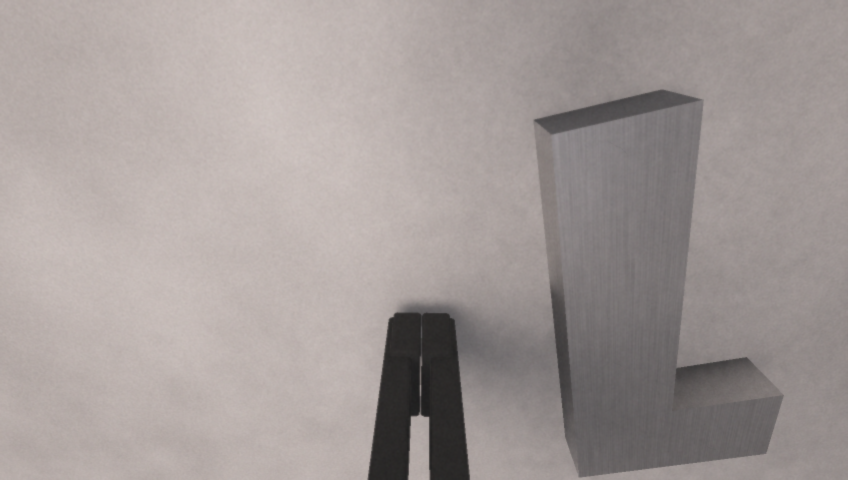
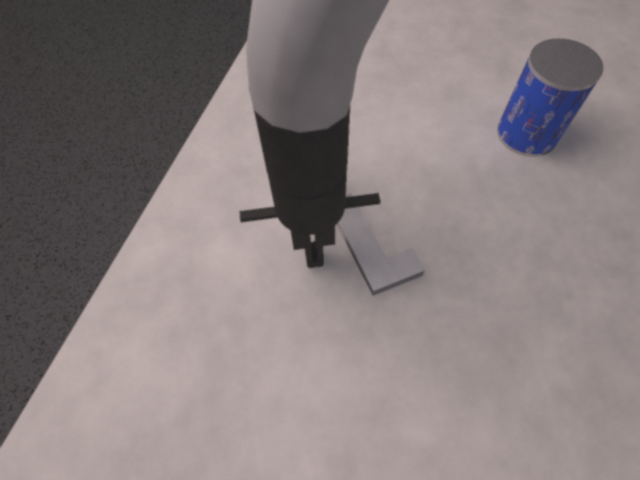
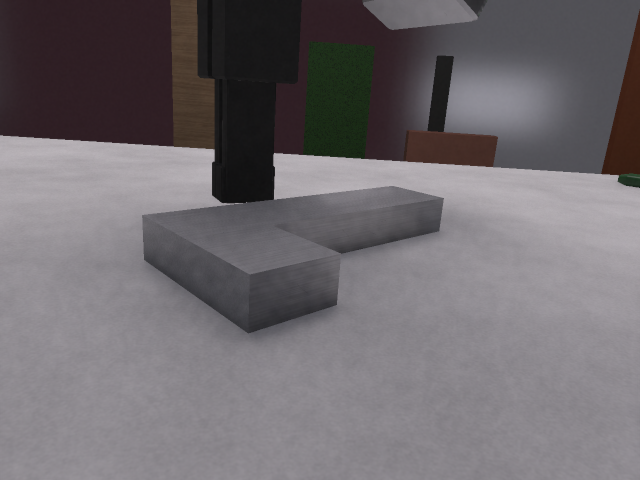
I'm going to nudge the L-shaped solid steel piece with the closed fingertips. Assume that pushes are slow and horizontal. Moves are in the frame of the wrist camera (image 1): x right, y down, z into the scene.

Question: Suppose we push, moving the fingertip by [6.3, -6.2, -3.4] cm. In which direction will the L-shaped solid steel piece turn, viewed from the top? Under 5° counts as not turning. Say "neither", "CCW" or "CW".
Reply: CW

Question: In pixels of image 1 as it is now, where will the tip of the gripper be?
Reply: [725, 87]

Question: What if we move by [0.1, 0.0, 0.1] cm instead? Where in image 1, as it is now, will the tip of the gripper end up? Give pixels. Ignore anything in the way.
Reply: [423, 343]
